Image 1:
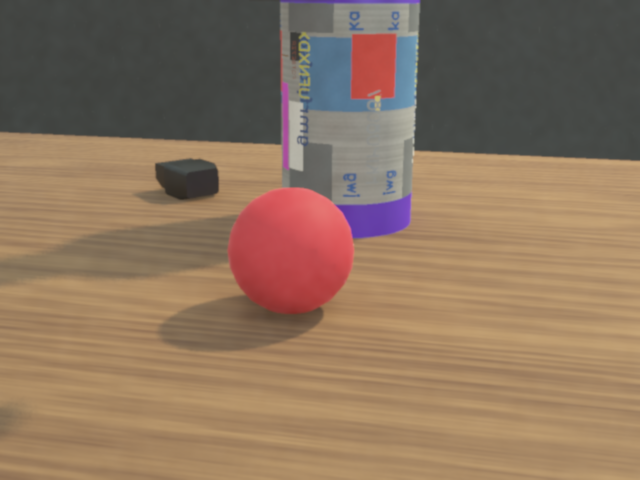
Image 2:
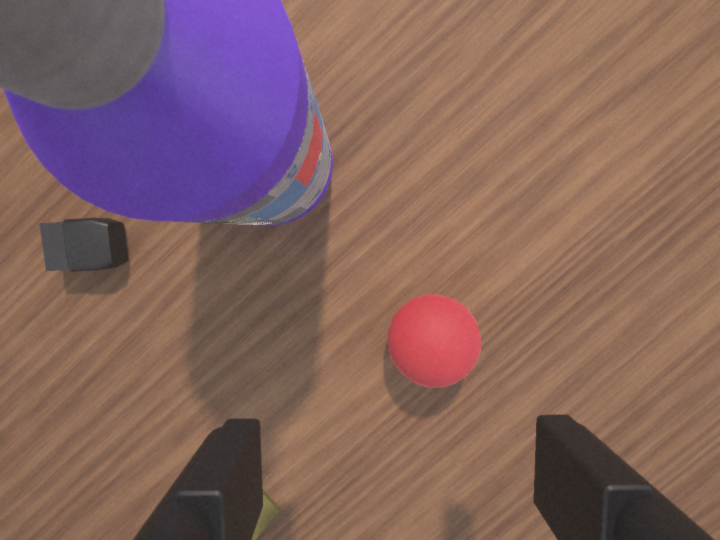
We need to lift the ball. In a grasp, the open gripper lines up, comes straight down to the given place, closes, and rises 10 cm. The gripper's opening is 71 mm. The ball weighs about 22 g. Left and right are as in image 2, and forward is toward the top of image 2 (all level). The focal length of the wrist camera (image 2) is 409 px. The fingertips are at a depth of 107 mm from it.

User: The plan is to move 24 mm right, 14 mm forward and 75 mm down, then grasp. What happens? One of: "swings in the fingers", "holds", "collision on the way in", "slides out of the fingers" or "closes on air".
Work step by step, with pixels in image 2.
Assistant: Open fingertips: (354, 334) and (515, 332)
Their height above the table: 24 mm
Way in: clear.
The fingers overlap it by 17 mm from their tips.
Width at the pads: 39 mm
Once gripped, the pads press on it about 10° from head-on.
Weight: about 22 g
Center of mass: (433, 340), 4 mm horizontally from the middle of where it's gripped
The pads can hold that.
Answer: holds

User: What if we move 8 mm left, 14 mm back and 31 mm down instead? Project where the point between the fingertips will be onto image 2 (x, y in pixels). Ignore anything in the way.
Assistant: (364, 449)

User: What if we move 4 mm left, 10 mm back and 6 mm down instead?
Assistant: (382, 485)
